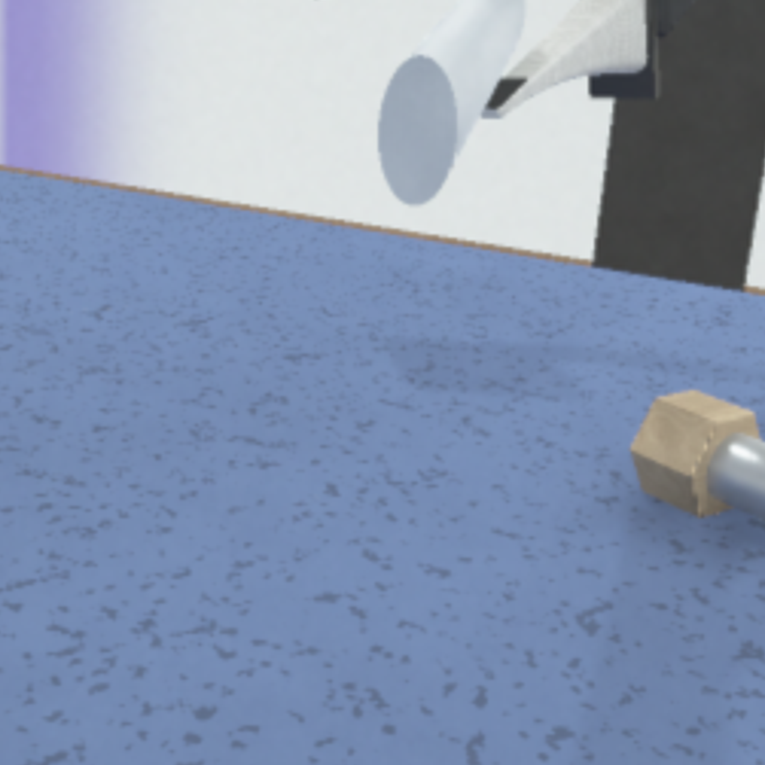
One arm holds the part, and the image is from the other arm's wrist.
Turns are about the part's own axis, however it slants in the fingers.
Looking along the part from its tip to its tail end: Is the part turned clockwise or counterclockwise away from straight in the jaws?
clockwise
